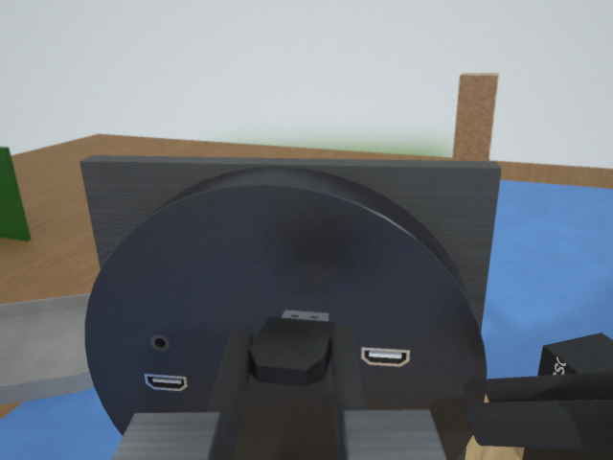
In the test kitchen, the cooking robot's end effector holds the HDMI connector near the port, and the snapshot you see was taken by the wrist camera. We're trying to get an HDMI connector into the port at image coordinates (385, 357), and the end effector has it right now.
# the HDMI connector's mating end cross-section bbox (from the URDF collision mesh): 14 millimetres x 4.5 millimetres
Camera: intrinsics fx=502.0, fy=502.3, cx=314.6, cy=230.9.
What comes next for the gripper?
Swing the HDMI connector's back end 3° to the right and 7° away from the viewer, pivoting on its tip. Shift the HDMI connector 2.72 cm to the right and 1.81 cm away from the viewer. Then push it straight in.
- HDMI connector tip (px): (307,317)
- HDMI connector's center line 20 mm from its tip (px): (293,346)
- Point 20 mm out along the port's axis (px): (385,395)
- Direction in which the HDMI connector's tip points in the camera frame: [0.17, -0.24, 0.96]
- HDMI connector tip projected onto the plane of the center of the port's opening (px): (311,301)
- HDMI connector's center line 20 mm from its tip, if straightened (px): (297,355)
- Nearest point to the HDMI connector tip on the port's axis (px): (385,376)
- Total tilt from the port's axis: 8°
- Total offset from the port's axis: 3.26 cm
